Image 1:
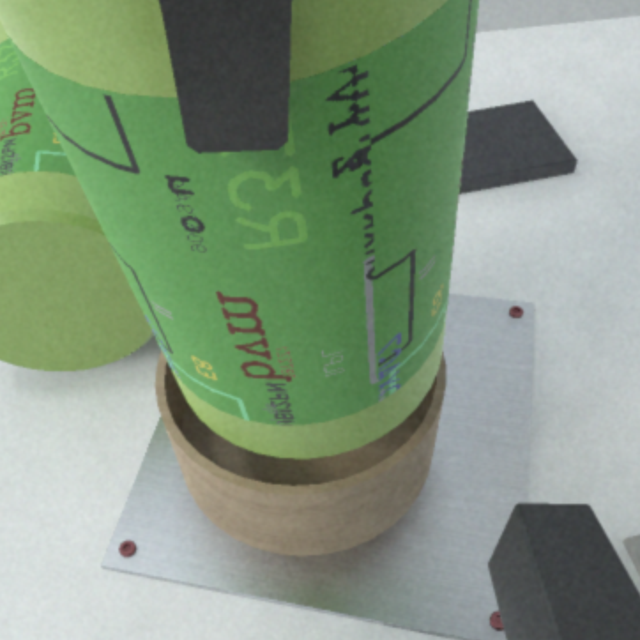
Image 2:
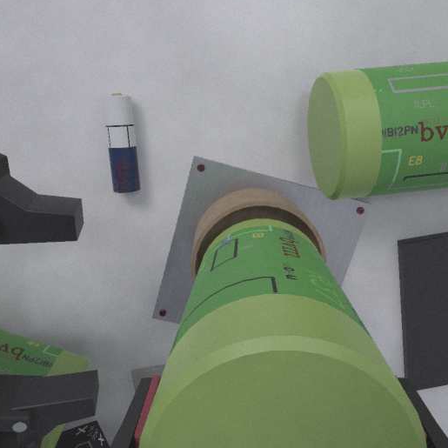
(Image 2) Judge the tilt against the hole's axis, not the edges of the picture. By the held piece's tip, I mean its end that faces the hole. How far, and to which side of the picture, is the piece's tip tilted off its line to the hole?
4° to the right
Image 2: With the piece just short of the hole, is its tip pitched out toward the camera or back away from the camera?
Back away from the camera
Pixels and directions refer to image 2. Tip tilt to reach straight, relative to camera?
5° toward the camera.
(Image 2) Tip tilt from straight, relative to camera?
5° away from the camera.
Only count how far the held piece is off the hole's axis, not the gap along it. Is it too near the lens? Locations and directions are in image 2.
No
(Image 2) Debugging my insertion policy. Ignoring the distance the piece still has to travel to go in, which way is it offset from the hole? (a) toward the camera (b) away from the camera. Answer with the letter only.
b
